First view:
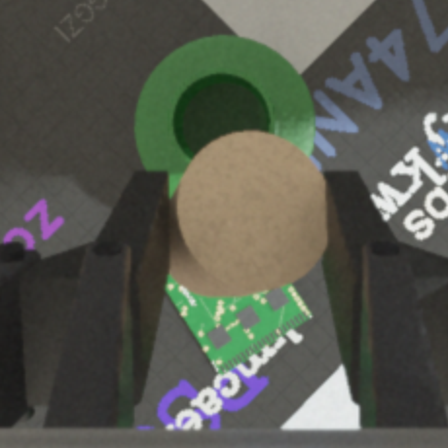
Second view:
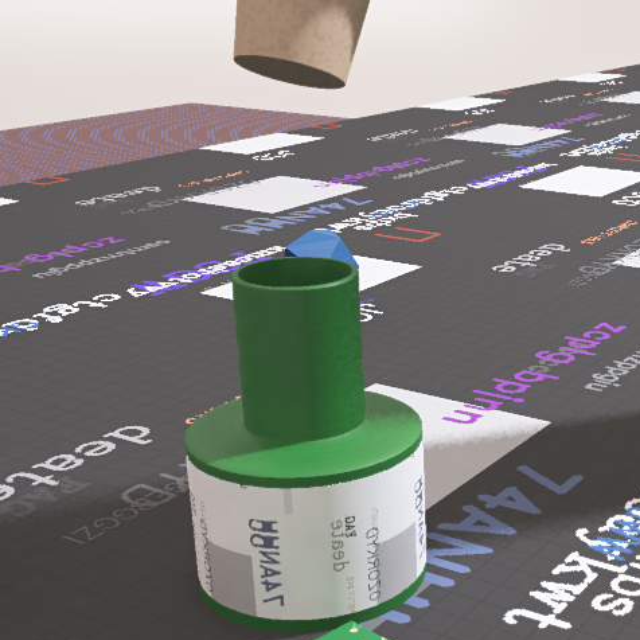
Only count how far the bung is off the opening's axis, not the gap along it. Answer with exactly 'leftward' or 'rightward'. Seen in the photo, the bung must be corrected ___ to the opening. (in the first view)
rightward
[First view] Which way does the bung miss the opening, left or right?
left
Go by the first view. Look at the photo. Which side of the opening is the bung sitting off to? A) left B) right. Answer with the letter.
A
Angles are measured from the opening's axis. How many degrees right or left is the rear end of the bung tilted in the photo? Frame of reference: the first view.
14.6° right.
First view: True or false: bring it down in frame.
False
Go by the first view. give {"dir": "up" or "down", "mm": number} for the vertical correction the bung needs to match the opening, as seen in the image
{"dir": "up", "mm": 31}
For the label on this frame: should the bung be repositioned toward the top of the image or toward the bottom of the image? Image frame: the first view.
Top
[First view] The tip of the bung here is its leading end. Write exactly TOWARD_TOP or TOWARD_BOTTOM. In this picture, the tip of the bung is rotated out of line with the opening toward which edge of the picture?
TOWARD_BOTTOM
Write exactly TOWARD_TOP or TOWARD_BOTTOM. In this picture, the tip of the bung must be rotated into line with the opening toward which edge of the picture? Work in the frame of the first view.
TOWARD_TOP
